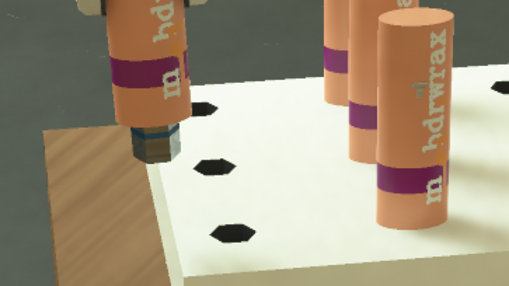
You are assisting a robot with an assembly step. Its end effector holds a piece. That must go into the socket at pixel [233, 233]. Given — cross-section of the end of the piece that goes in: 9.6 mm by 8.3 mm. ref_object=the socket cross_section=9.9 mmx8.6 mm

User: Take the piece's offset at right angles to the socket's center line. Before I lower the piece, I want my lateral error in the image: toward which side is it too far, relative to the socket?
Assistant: The left.
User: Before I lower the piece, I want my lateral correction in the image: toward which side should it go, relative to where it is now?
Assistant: The right.
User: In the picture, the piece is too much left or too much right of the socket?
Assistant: Too much left
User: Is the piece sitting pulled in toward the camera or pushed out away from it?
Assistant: Pulled in toward the camera, 4.2 mm.
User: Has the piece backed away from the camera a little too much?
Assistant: No
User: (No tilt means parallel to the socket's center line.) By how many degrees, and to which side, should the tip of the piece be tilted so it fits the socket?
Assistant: 2° to the left
